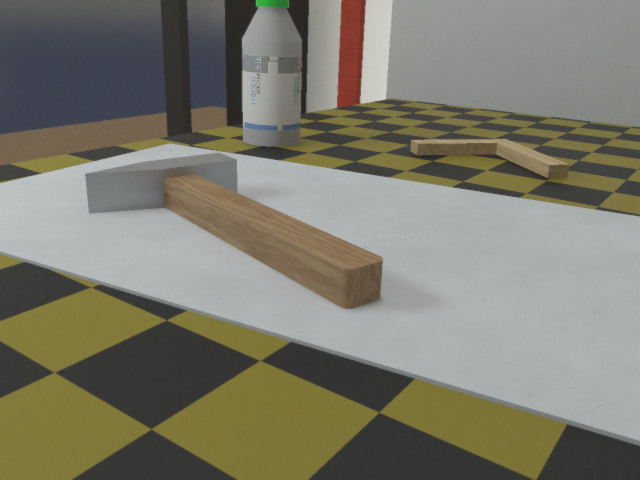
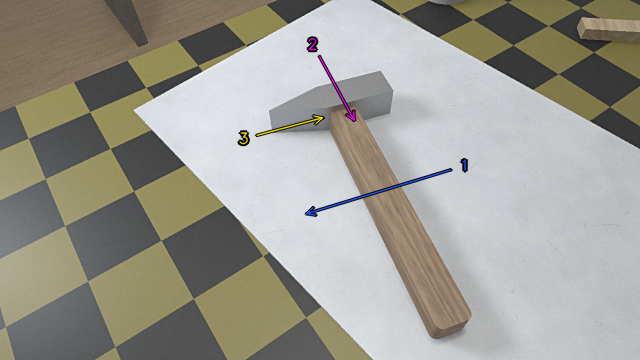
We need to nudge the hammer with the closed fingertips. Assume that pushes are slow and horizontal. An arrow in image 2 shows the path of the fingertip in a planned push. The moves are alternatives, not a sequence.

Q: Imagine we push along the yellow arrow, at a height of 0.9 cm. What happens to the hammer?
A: It slides, and turns clockwise by about 15° (seen from above).

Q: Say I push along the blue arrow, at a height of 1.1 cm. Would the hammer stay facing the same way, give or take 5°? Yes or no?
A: No
